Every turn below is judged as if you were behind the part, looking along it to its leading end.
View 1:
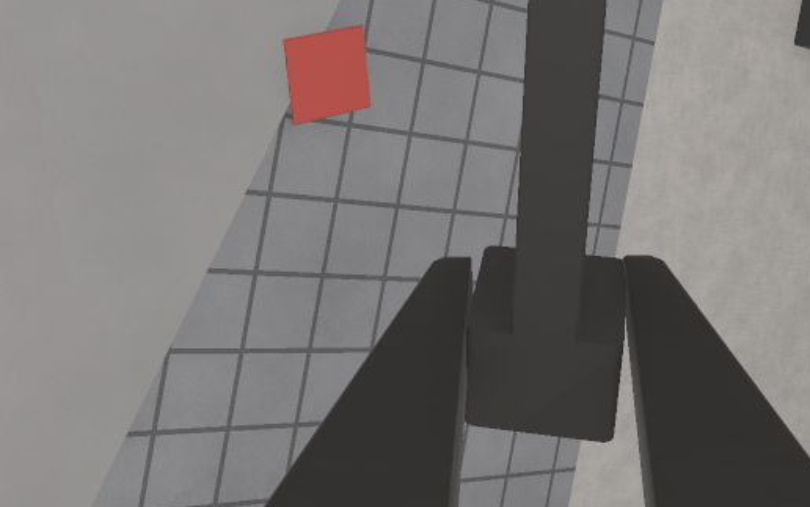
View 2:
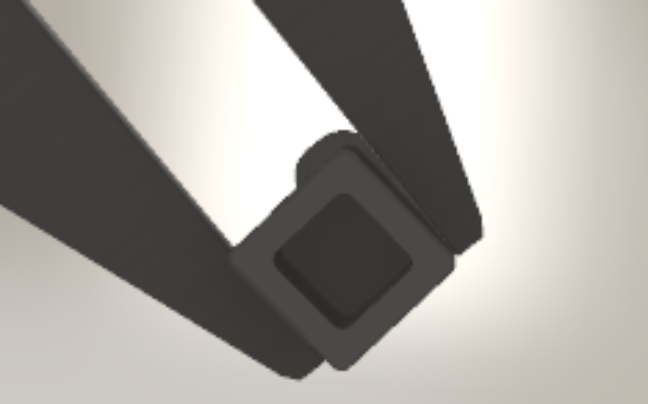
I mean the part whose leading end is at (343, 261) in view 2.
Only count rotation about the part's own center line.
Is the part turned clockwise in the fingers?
yes
